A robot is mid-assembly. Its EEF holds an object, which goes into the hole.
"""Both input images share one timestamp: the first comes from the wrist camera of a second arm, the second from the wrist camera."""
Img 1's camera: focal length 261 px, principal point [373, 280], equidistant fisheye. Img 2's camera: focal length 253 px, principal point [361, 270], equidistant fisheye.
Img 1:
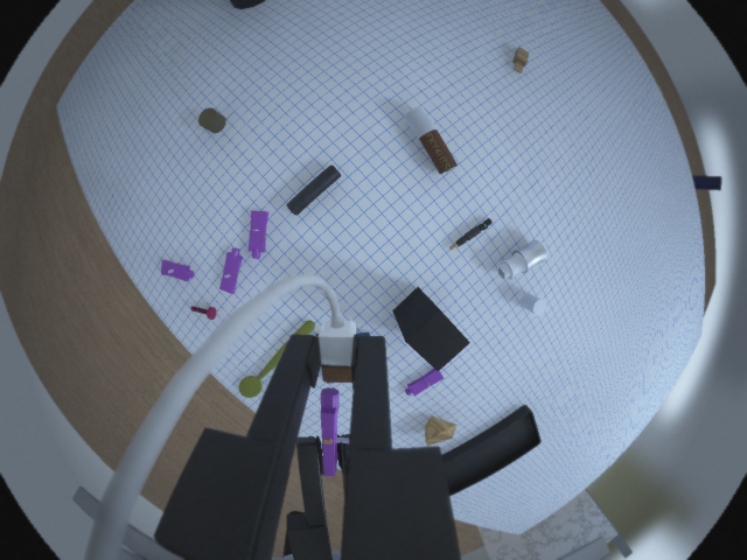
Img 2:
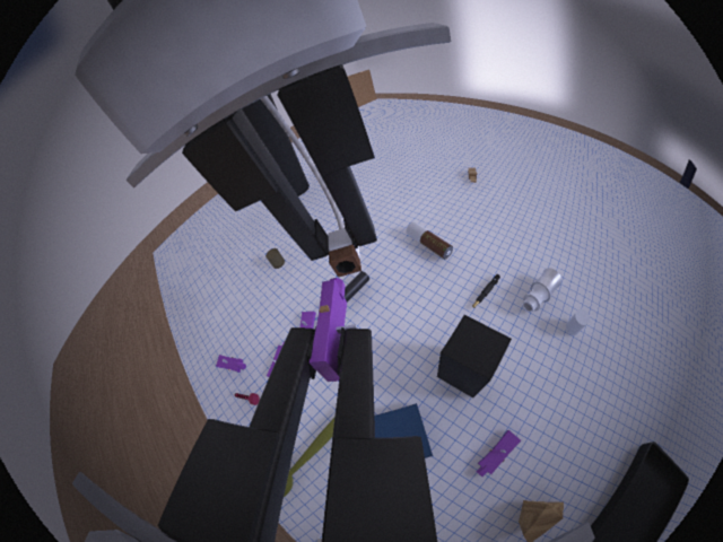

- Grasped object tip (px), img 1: [330, 391]
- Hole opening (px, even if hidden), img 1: [340, 373]
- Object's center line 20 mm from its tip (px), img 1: [330, 425]
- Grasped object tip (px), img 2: [336, 283]
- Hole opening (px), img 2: [345, 267]
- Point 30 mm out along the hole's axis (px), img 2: [350, 317]
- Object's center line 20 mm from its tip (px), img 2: [332, 315]
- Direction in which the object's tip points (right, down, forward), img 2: [0.01, -0.66, 0.75]
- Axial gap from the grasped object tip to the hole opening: 9.7 mm
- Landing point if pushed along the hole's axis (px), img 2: [335, 268]
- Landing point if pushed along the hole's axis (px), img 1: [328, 374]

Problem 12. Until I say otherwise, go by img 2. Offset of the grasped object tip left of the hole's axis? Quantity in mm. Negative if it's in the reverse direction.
5.5

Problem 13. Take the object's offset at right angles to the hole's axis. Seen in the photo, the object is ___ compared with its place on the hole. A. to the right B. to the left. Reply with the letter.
B

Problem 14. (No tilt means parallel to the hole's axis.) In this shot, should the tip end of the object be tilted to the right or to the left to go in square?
It should be tilted to the left.

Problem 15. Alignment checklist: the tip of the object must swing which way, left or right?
left

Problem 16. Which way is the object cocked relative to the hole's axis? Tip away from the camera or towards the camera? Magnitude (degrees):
9.4 deg away

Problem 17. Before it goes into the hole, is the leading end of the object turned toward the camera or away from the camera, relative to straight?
away

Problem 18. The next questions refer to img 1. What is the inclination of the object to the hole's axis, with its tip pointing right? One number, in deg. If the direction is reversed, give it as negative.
5.4

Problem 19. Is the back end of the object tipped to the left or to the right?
left
